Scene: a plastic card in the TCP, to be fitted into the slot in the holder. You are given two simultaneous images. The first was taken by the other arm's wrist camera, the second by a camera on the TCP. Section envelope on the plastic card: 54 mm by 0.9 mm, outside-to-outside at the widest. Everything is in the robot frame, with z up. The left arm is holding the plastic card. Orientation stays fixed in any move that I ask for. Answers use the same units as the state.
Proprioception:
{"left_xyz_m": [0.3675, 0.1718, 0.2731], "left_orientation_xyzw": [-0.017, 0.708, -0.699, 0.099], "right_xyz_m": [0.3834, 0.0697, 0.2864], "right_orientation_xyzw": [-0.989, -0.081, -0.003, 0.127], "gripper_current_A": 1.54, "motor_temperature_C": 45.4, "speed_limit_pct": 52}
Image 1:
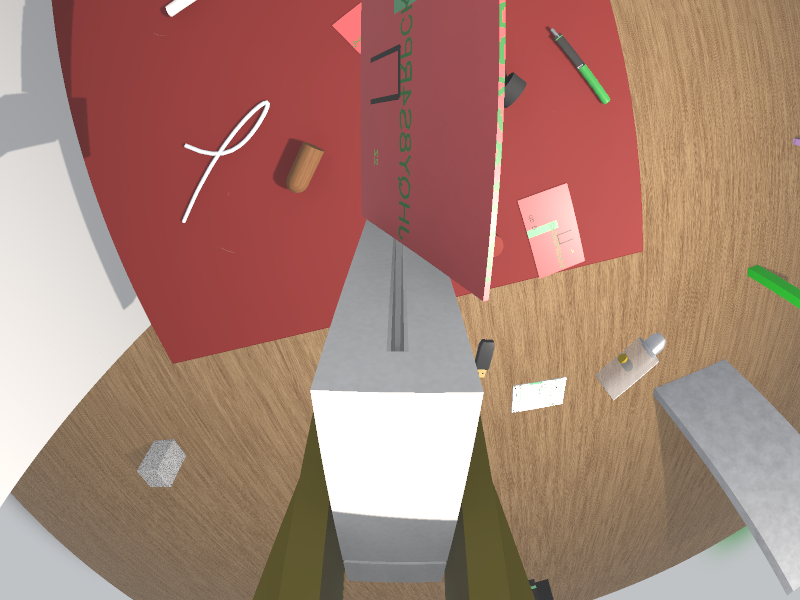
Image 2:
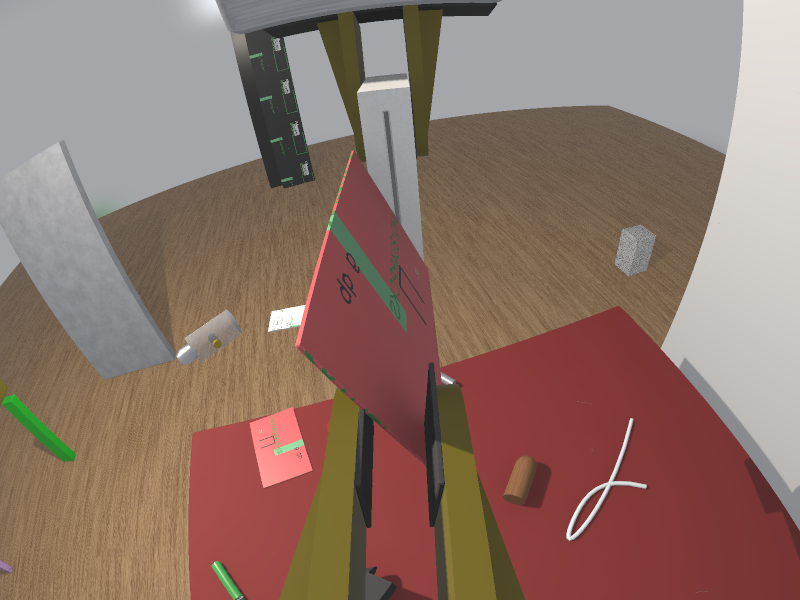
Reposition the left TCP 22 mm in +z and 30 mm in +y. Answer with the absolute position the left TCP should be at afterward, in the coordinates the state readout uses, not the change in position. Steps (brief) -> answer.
Now at [0.3675, 0.1718, 0.2731]
Move by [0.0000, 0.0300, 0.0220]
x: 0.3675 + 0.0000 = 0.3675
y: 0.1718 + 0.0300 = 0.2018
z: 0.2731 + 0.0220 = 0.2951
So: [0.3675, 0.2018, 0.2951]
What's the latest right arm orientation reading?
[-0.989, -0.081, -0.003, 0.127]
